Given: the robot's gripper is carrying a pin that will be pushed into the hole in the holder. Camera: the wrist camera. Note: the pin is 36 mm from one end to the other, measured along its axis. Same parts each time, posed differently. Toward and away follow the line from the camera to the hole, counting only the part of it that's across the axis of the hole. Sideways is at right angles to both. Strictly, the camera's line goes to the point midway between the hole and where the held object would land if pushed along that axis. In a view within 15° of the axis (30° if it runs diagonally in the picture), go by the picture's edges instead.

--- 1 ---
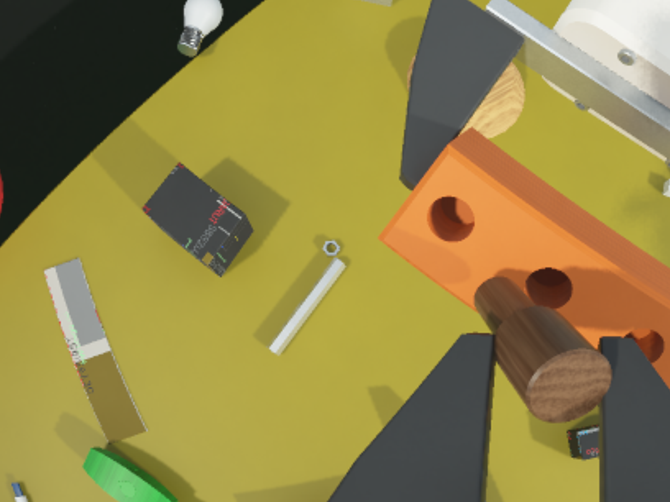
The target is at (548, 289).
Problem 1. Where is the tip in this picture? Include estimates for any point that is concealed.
(494, 295)
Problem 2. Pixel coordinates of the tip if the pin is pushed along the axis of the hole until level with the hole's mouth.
(497, 286)

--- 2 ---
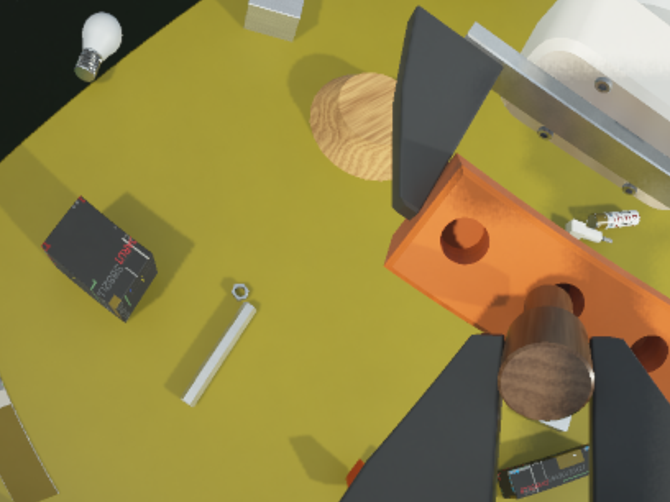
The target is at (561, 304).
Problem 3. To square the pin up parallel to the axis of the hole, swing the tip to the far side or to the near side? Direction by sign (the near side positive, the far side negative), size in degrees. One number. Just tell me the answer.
+6.2
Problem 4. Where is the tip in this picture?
(548, 304)
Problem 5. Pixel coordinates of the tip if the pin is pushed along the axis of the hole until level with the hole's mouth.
(545, 299)

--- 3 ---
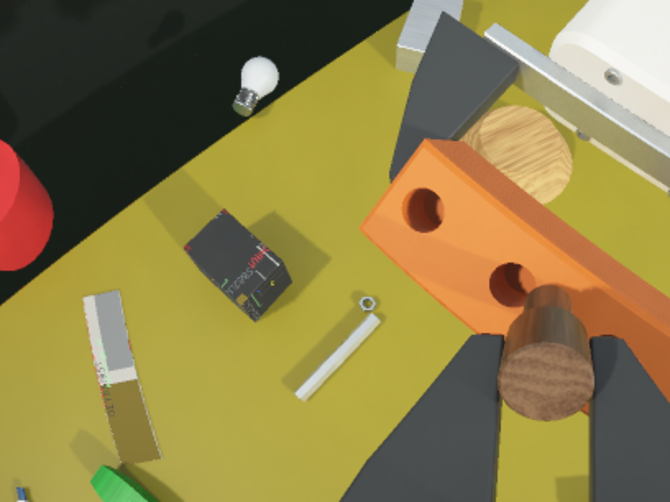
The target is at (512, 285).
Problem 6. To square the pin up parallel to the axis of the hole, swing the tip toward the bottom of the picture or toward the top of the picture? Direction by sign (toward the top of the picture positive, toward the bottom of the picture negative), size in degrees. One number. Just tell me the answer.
-4.7
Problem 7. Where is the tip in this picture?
(548, 304)
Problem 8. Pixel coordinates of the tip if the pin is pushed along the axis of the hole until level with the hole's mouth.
(548, 303)

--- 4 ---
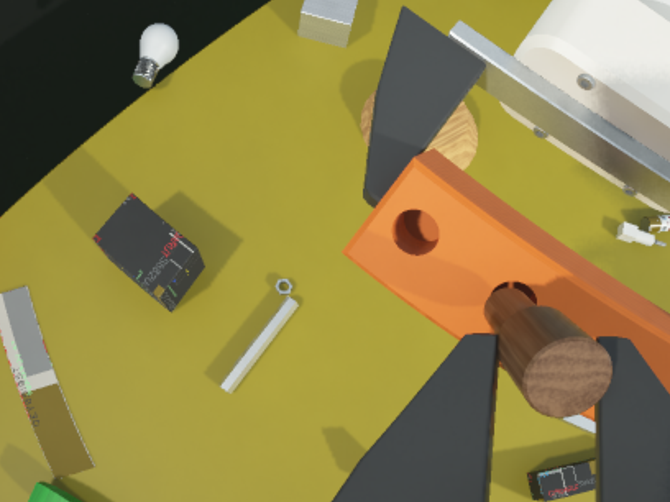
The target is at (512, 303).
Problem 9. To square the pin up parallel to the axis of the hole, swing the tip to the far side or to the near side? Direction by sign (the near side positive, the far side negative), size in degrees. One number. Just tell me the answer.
+2.1
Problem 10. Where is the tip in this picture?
(505, 307)
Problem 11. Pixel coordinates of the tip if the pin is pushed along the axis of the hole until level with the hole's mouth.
(505, 302)

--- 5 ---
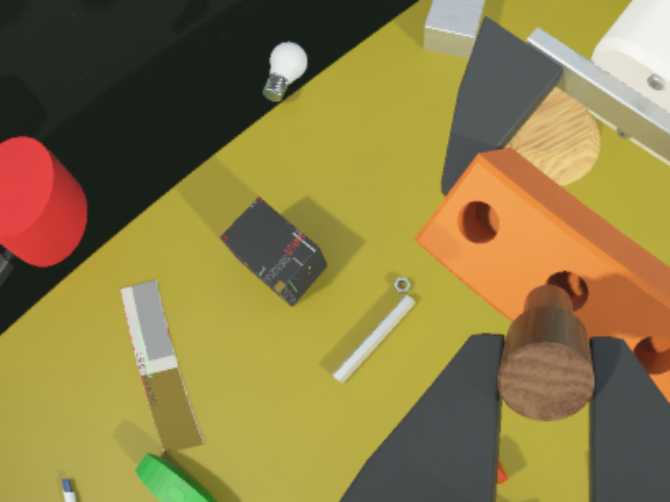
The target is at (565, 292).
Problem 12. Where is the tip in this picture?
(548, 304)
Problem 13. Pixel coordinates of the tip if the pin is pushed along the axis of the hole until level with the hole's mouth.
(557, 290)

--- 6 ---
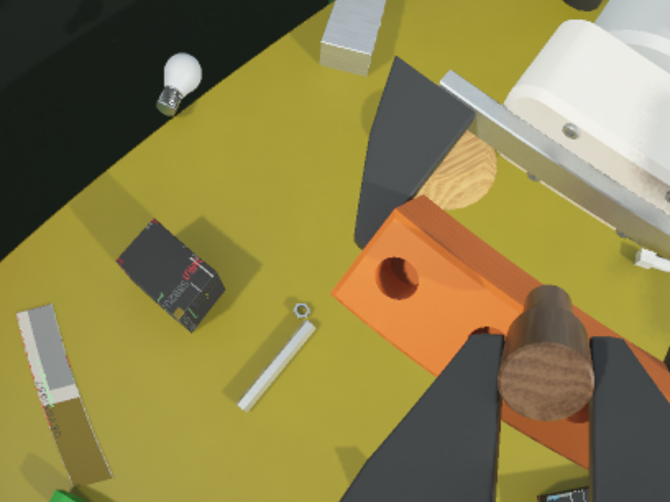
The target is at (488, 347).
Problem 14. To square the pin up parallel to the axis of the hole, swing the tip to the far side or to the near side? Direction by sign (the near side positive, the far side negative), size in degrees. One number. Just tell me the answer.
-2.0
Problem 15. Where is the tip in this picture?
(548, 304)
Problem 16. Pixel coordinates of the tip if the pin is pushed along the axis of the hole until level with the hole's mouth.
(548, 296)
